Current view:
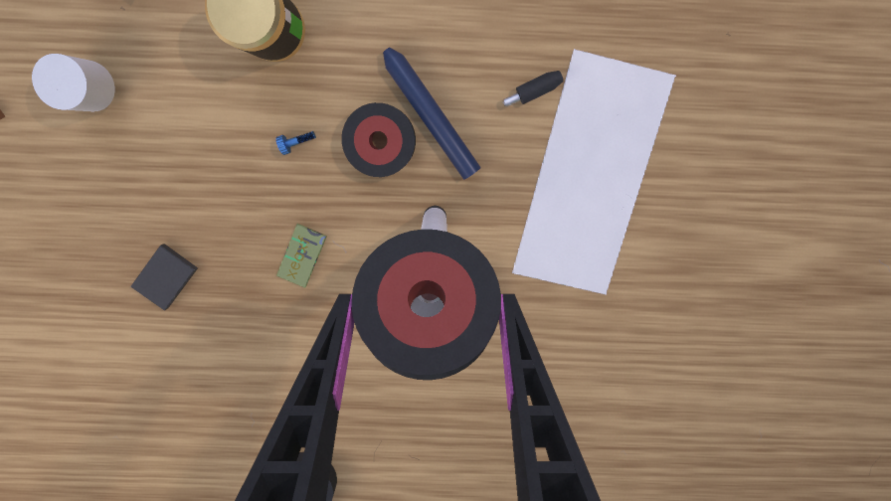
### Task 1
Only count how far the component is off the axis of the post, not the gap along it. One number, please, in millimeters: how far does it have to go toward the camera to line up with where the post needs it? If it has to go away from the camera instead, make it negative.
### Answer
+2.9 mm
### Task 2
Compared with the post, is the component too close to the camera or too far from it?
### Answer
Too far
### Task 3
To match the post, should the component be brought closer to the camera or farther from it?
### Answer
Closer
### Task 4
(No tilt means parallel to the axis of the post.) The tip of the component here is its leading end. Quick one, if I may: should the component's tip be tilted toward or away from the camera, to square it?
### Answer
Toward
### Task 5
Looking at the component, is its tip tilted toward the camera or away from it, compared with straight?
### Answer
away
